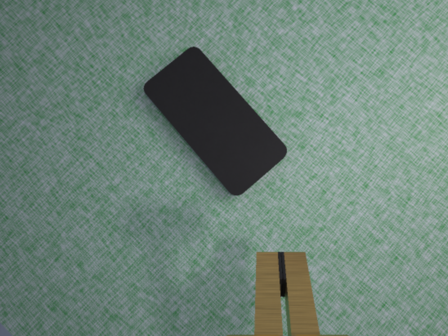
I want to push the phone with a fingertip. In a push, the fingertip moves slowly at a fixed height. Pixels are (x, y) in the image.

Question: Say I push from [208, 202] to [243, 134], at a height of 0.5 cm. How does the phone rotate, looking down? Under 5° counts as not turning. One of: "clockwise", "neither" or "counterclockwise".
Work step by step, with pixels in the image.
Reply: In the image, it goes mostly up.
The center of mass is at [215, 120].
The push's line passes right of the center of mass.
Pushing up, right of the center of mass, turns it counterclockwise.
Answer: counterclockwise
